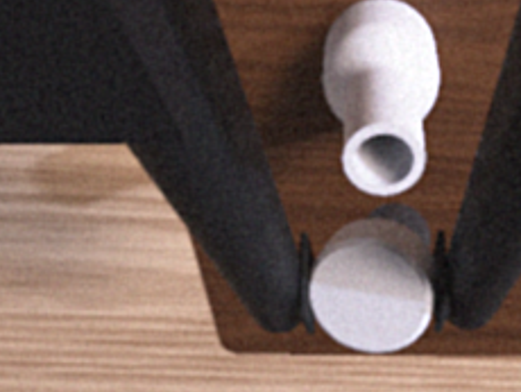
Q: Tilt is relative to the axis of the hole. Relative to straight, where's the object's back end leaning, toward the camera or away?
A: It's leaning toward the camera.

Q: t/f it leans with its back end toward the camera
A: true

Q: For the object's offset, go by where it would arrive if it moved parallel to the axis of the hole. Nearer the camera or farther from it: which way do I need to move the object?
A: Farther from it.

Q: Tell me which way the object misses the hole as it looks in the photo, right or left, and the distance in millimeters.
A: Right, 2.3 millimeters

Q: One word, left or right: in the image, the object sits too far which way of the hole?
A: right

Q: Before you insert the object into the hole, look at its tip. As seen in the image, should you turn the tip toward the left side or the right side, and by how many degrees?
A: The left side, 11 degrees
